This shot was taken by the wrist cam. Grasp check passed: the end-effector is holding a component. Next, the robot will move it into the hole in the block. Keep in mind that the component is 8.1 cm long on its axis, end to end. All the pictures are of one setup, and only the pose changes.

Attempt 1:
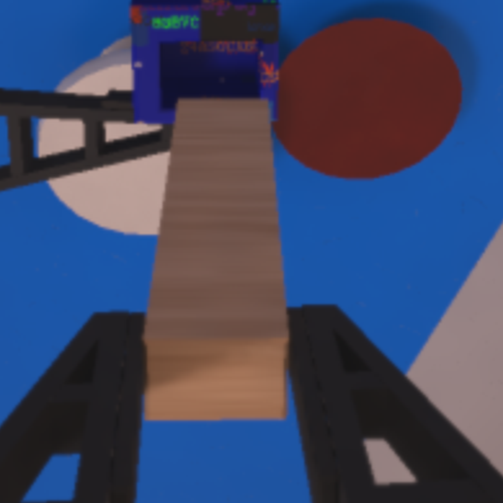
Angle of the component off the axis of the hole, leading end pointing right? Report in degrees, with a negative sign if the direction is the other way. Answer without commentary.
2
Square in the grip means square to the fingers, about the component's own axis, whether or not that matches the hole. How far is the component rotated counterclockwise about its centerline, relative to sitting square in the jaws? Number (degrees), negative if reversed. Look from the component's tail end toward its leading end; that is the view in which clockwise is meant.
0
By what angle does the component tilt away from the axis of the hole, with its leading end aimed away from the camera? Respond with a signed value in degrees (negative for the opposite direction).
4
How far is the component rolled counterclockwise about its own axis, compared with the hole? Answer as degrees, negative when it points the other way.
0
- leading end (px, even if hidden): (222, 125)
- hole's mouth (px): (211, 76)
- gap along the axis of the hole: 25.0 mm

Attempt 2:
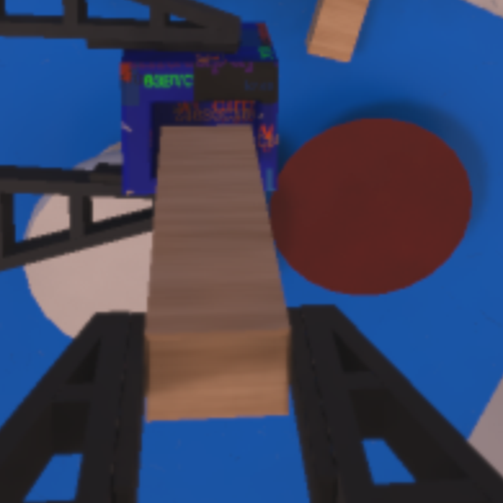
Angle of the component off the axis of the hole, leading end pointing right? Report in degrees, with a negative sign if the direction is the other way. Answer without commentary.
0
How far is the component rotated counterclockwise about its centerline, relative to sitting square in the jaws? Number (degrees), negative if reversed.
0
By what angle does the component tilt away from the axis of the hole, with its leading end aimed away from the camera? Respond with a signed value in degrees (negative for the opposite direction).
0
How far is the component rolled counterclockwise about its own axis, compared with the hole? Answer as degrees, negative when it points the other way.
0
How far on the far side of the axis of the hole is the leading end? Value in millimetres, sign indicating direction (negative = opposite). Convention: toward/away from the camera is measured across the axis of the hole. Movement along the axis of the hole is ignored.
0.0
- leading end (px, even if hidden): (206, 152)
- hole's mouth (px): (205, 140)
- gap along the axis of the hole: 7.7 mm

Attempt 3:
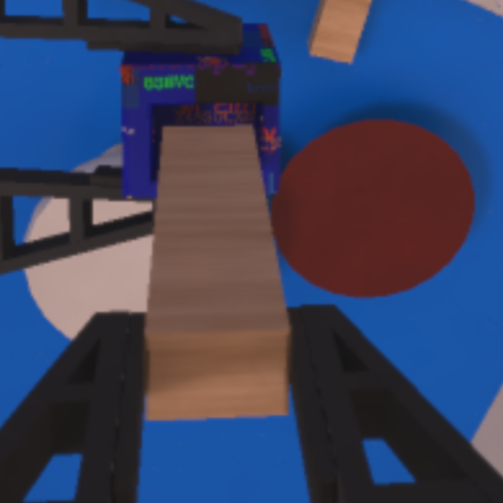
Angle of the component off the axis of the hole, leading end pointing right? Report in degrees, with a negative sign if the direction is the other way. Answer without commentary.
0
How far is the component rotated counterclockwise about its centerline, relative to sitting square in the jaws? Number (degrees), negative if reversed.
0
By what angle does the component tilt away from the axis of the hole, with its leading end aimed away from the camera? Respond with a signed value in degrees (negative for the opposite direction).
0
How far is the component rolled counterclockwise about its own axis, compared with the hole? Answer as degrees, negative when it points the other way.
0
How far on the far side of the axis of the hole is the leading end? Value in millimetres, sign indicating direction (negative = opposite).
0.4
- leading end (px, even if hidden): (208, 153)
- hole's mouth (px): (207, 142)
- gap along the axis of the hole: 5.3 mm

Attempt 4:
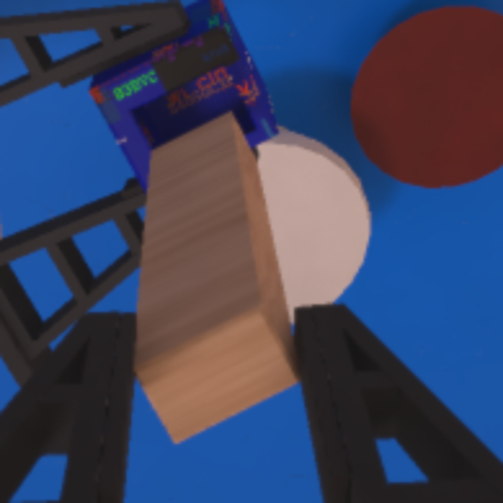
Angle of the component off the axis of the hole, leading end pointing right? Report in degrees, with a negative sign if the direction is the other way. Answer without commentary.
0
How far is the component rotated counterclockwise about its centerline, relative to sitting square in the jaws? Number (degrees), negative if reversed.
26
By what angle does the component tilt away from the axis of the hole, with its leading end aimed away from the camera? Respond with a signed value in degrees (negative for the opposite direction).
1
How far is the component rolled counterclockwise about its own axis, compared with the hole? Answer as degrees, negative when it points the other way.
0
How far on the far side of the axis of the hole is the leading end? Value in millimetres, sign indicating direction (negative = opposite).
1.0
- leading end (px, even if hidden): (204, 155)
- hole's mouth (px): (194, 120)
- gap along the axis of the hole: 19.7 mm
